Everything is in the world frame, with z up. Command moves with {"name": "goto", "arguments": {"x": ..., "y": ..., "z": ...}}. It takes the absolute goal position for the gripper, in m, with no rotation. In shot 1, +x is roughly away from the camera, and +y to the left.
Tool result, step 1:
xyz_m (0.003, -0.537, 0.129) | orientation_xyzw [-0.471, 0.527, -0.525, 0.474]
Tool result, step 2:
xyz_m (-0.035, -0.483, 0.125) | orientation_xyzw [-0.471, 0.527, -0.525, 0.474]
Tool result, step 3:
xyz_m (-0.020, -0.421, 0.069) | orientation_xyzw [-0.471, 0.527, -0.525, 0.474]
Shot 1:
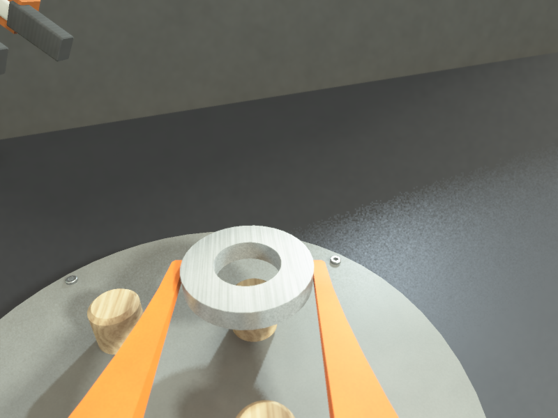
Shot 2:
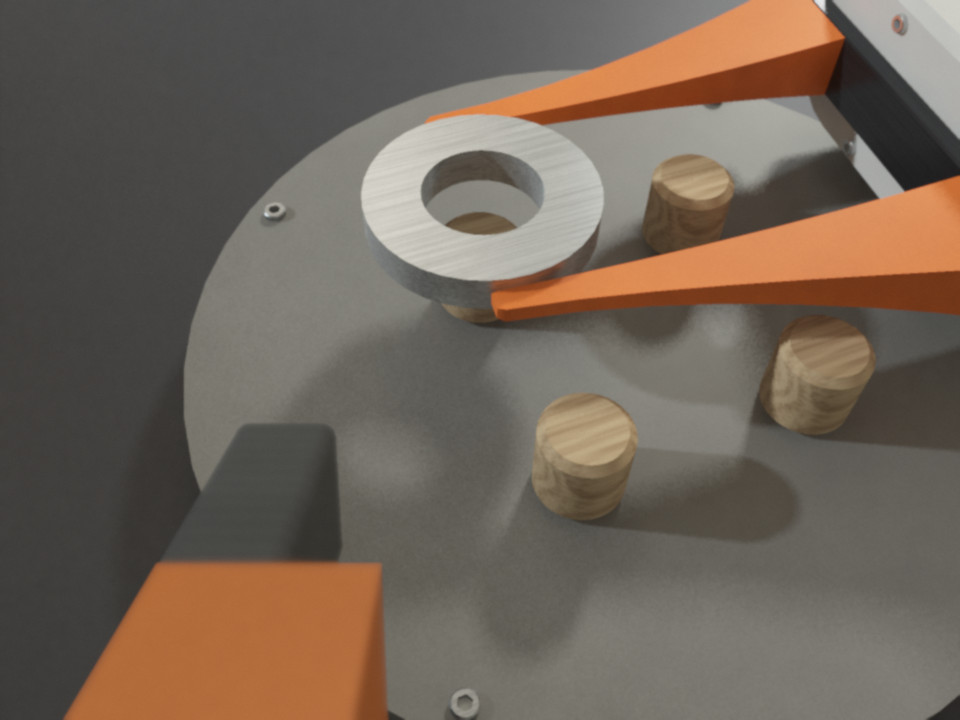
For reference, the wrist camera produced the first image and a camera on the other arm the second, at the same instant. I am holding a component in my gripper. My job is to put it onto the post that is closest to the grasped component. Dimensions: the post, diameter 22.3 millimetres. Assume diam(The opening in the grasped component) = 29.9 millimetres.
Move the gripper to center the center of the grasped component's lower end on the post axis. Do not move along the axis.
{"name": "goto", "arguments": {"x": -0.020, "y": -0.423, "z": 0.069}}
